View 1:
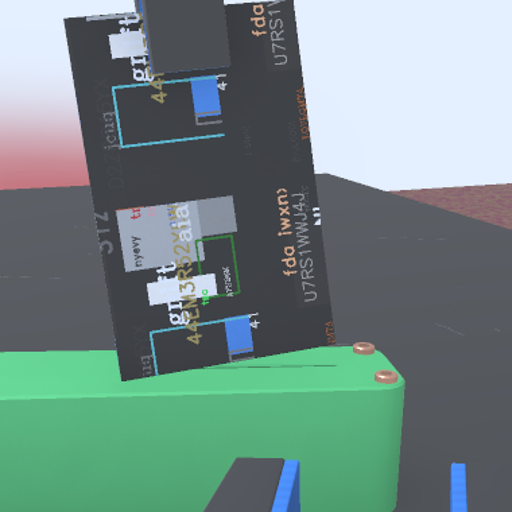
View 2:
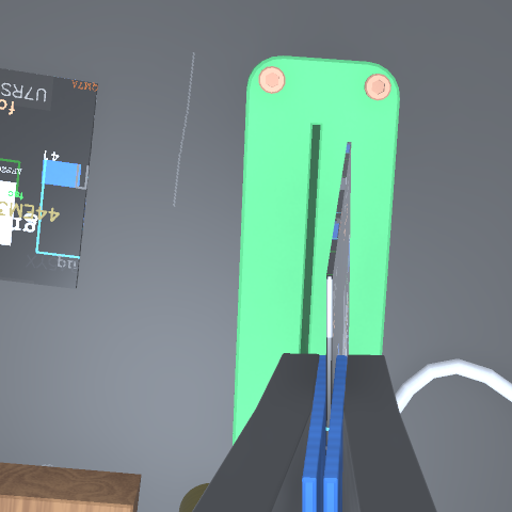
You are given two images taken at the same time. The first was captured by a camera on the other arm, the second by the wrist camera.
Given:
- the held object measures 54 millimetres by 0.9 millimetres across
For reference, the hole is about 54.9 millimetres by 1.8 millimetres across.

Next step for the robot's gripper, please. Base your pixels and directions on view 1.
Swing the held object's tail end 9° right and 6° to the near side, pivoting on its tip. Roll it 3° clockwise, as seen from its tail end. Move the held object 0.6 mm right and 8.8 mm to the far side. Then guide it straight in.
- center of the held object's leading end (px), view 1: [231, 362]
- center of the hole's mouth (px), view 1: [233, 366]
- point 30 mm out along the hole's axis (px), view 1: [237, 252]
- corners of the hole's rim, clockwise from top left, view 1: [125, 367], [335, 363], [337, 365], [126, 369]
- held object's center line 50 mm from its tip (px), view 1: [202, 161]
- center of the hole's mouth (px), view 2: [310, 243]
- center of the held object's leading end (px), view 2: [347, 256]
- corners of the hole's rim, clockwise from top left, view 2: [312, 126], [320, 127], [308, 354], [300, 353]
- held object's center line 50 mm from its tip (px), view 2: [338, 345]
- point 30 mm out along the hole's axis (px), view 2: [319, 269]
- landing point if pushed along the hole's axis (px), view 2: [346, 253]
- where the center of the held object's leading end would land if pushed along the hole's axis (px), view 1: [230, 377]

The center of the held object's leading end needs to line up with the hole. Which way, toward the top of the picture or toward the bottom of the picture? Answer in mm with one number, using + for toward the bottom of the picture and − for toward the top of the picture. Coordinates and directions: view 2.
-2.6
